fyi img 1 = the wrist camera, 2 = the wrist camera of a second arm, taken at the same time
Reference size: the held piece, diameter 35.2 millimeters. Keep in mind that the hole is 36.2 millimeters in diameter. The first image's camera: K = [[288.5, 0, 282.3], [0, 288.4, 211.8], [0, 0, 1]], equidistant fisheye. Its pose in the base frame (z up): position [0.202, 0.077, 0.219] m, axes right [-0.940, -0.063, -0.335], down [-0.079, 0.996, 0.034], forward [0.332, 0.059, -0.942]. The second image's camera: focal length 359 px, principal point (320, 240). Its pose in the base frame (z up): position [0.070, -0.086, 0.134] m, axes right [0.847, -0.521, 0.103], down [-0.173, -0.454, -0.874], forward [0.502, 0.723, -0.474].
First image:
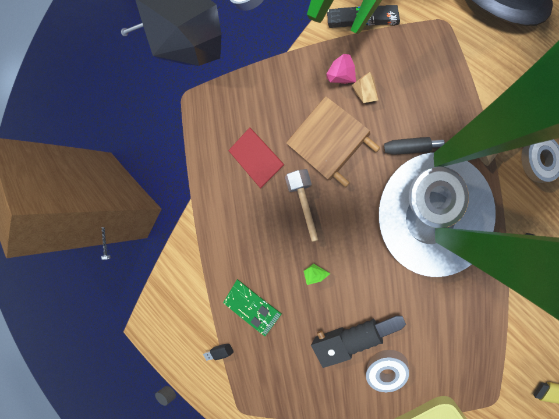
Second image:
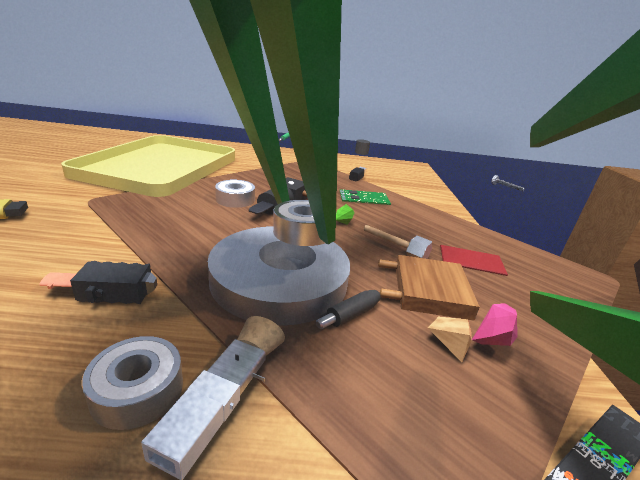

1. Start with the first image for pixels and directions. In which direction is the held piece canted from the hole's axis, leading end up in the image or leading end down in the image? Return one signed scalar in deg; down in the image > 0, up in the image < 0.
-3
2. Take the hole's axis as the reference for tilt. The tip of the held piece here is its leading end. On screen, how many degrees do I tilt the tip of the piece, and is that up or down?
3°, down
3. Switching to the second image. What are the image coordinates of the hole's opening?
(287, 254)
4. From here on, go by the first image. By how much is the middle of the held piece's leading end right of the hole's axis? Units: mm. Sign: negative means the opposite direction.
-1
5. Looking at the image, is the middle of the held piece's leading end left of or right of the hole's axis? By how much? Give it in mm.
Left, 1 mm
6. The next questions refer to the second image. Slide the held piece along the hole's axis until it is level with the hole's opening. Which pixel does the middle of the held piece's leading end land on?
(300, 265)
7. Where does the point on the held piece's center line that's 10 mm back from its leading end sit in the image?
(304, 216)
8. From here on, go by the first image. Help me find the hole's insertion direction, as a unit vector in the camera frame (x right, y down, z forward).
[0.34, -0.03, 0.94]
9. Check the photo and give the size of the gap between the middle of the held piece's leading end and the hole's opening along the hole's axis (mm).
23 mm
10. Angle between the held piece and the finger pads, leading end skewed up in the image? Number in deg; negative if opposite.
5
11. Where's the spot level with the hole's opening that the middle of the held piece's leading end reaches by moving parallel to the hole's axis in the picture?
(430, 197)
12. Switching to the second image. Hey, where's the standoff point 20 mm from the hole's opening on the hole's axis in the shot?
(289, 226)
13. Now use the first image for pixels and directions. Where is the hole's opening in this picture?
(431, 218)
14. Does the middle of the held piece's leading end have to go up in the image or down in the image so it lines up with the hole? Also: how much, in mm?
Down, 14 mm
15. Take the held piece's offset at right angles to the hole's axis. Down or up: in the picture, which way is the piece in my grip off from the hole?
up
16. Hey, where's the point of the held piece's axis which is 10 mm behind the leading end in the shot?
(439, 197)
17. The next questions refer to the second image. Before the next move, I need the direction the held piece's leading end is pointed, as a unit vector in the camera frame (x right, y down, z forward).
[-0.07, 0.90, 0.44]
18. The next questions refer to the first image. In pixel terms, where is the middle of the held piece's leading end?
(436, 196)
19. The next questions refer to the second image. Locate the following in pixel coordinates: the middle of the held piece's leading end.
(303, 232)
